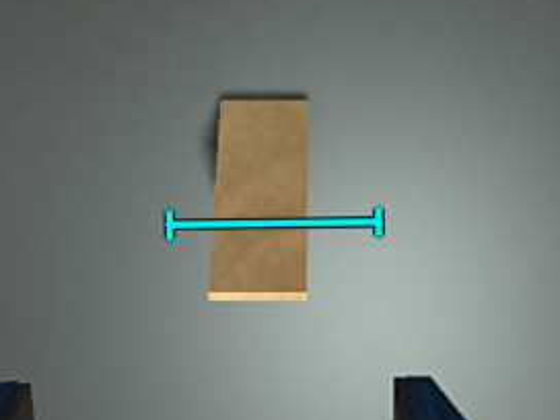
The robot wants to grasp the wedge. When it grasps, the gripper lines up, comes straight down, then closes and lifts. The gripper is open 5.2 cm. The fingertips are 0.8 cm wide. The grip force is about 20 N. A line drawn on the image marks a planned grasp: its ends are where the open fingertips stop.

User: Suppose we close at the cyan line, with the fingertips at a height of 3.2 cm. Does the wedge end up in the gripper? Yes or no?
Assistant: Yes
